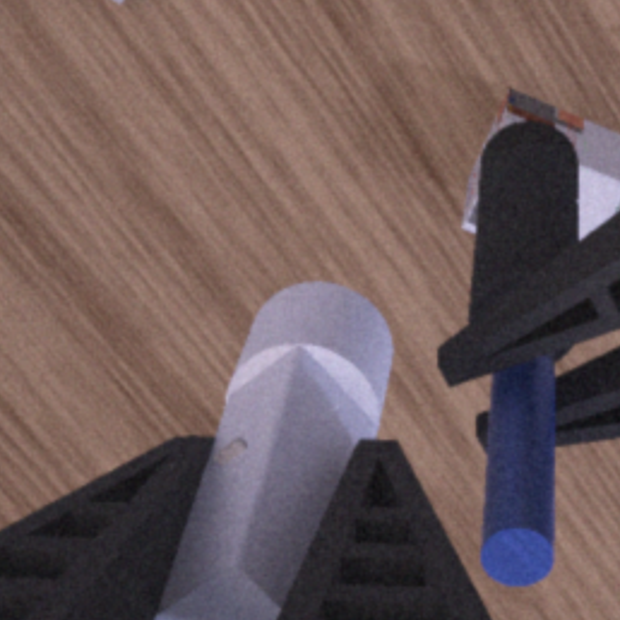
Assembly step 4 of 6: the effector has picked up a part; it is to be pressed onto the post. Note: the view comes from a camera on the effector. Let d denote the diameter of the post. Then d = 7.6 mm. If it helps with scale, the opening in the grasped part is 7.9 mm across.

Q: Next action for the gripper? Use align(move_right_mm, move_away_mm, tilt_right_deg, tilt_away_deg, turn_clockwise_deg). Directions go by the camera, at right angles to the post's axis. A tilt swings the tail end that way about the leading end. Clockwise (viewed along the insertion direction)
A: align(21.4, 22.8, 1, 5, 0)

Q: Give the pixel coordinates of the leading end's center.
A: (322, 346)

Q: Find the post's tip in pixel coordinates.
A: (517, 557)

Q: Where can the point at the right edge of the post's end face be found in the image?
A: (554, 561)

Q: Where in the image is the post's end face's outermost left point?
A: (480, 553)

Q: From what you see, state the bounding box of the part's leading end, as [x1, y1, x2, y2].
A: [251, 280, 392, 409]

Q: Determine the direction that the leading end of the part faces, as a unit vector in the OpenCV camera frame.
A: [0.02, -0.49, 0.87]

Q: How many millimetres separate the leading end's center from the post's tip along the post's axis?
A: 0.7 mm

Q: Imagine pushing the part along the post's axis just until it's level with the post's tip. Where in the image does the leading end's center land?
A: (322, 342)
